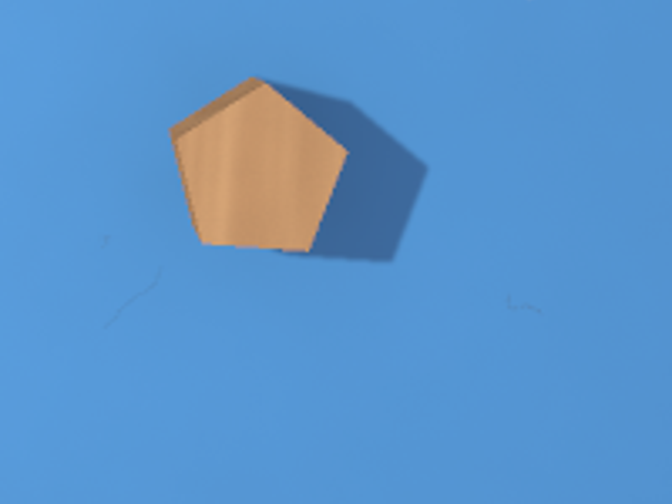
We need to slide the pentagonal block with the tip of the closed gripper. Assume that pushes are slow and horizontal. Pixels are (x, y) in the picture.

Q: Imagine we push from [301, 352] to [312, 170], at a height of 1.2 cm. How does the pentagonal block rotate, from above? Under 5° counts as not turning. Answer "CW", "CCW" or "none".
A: CCW
